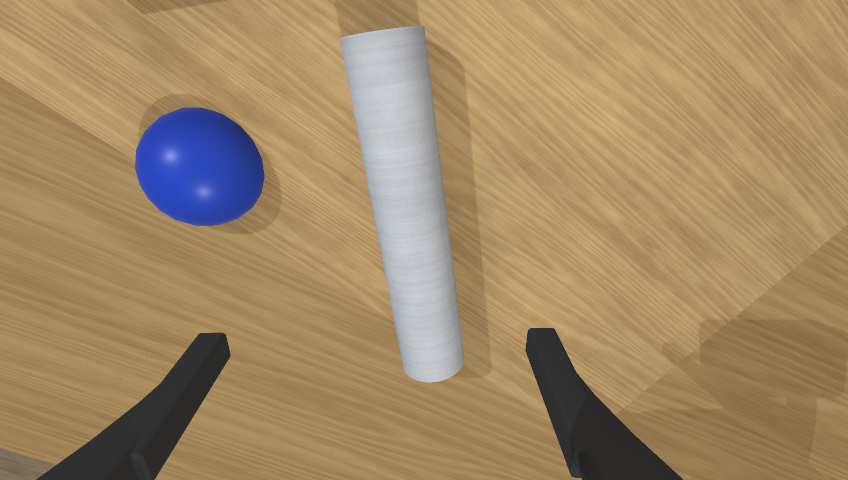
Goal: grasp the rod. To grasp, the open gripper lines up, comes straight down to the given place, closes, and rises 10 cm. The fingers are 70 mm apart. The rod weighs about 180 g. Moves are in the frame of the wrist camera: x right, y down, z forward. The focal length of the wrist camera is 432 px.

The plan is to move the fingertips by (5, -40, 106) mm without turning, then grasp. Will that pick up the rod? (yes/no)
no

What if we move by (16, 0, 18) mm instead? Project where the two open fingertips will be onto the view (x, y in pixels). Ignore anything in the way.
(314, 328) and (566, 325)

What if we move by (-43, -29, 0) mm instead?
(47, 219) and (345, 216)

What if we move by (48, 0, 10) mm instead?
(432, 335) and (701, 331)

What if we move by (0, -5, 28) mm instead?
(271, 306) and (504, 303)

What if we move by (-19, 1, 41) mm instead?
(226, 316) and (438, 313)

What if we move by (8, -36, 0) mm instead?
(261, 190) and (557, 186)

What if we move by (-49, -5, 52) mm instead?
(157, 296) and (355, 293)
